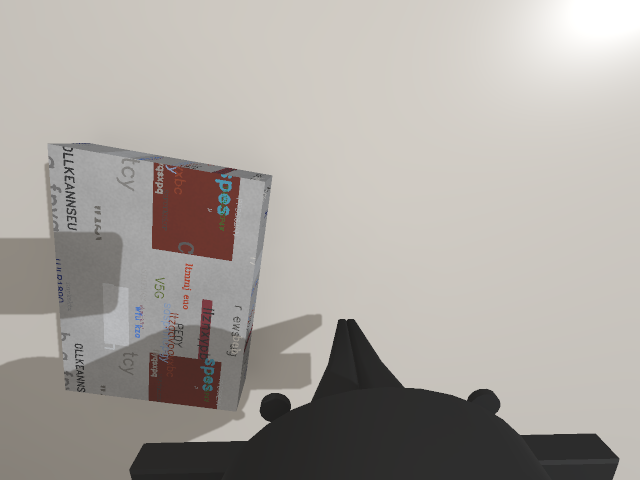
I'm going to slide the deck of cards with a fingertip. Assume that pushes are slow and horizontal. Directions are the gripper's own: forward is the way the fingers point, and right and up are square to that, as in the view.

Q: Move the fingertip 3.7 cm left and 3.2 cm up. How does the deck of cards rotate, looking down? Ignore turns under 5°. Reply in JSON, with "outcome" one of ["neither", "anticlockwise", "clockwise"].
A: {"outcome": "anticlockwise"}

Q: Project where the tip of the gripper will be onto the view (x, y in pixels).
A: (230, 238)

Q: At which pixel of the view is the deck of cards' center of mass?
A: (166, 285)
